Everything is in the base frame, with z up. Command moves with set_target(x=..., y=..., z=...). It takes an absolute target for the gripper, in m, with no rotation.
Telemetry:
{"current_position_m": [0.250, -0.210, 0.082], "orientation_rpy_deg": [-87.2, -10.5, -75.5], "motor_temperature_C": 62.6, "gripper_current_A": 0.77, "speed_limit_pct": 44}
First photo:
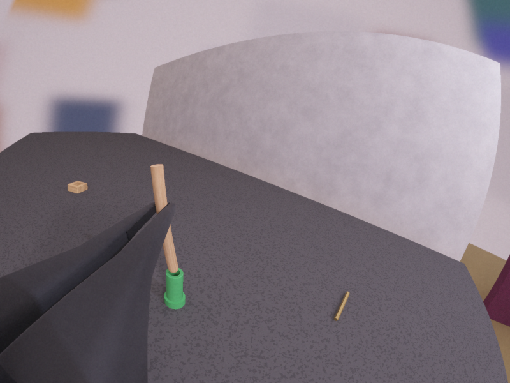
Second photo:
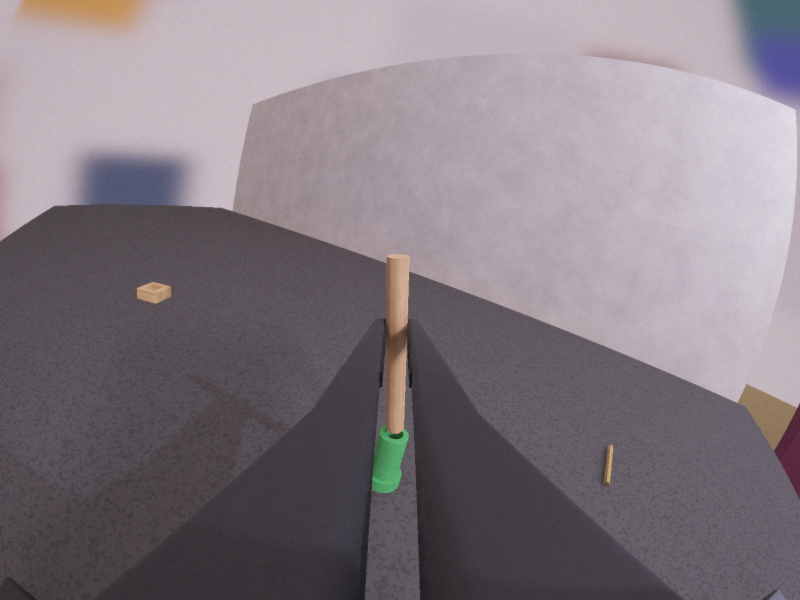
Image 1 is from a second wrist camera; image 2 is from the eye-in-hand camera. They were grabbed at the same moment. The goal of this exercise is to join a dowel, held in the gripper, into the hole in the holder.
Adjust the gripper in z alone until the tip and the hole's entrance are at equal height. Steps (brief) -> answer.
Now at [0.250, -0.210, 0.082]
Move by [0.000, 0.000, -0.001]
x: 0.250 + 0.000 = 0.250
y: -0.210 + 0.000 = -0.210
z: 0.082 - 0.001 = 0.081
Final answer: set_target(x=0.250, y=-0.210, z=0.081)
